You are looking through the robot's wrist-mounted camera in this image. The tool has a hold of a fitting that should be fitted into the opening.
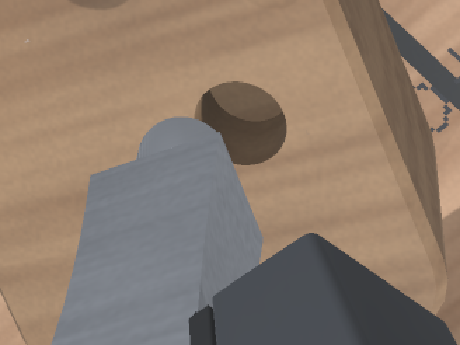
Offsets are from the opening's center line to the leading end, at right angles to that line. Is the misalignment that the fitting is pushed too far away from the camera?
No
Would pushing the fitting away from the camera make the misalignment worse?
No
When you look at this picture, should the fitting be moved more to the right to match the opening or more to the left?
right
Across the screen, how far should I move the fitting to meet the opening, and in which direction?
4.6 mm to the right
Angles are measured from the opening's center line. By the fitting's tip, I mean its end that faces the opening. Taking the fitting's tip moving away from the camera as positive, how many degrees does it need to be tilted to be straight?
-9°
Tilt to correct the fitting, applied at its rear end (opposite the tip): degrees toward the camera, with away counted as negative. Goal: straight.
-9°
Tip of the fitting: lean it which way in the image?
Right
